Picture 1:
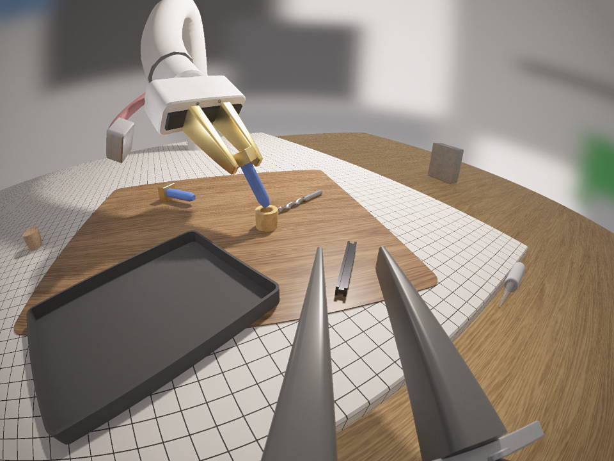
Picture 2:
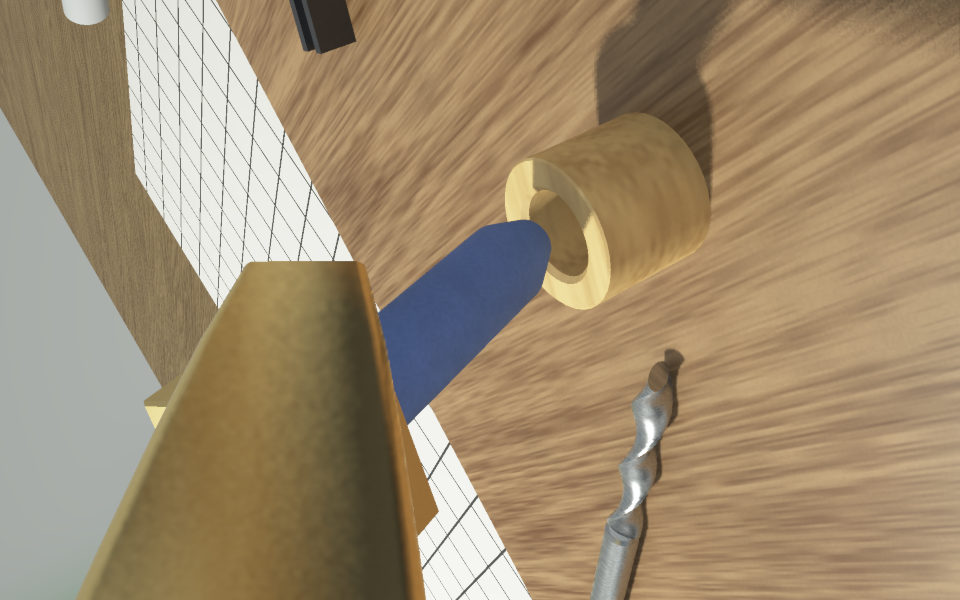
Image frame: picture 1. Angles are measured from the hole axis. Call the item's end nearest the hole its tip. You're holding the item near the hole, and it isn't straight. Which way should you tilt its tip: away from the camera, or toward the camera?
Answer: away
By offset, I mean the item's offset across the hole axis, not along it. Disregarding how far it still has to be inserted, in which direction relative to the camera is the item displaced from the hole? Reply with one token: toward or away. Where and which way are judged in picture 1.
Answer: toward
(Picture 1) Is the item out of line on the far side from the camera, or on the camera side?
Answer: On the camera side, 1 mm.
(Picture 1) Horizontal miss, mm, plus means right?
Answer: 1 mm
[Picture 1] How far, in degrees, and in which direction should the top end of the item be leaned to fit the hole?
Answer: 24.6° to the right
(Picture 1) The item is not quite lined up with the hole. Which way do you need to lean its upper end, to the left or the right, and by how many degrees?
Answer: To the right, 24.6°
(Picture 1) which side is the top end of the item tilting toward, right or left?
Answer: left
